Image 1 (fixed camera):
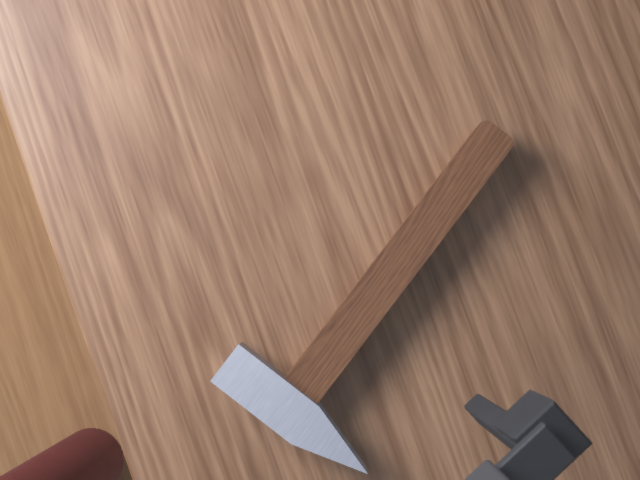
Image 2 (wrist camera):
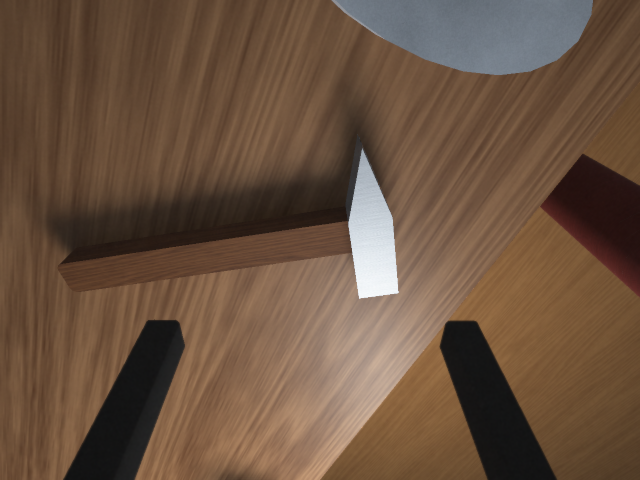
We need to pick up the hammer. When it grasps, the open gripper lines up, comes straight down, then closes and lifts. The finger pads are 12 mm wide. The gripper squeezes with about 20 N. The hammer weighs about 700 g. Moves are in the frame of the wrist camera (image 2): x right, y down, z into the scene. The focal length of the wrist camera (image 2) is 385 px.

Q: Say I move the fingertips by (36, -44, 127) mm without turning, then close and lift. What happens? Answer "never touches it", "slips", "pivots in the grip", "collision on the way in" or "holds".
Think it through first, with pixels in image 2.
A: Open fingertips: (310, 214) and (435, 215)
Their height above the table: 36 mm
Way in: clear.
Between the pads: nothing. They close 6 mm short of it.
Answer: never touches it

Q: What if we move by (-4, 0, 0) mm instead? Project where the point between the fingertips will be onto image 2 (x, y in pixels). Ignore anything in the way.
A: (301, 329)

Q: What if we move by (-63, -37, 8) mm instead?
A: (124, 215)

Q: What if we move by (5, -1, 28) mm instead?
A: (326, 311)

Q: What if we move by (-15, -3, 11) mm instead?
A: (269, 314)
